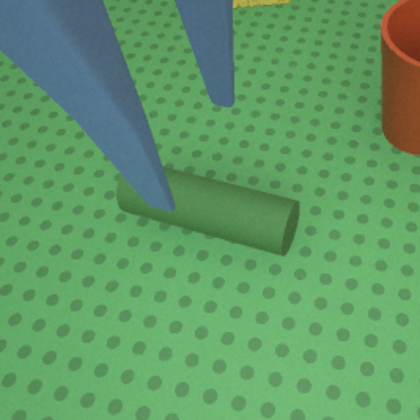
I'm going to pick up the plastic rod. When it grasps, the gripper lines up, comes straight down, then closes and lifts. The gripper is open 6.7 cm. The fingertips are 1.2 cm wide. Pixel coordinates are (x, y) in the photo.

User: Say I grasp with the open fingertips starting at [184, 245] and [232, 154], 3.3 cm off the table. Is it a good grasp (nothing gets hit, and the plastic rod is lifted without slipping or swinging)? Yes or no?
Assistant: No
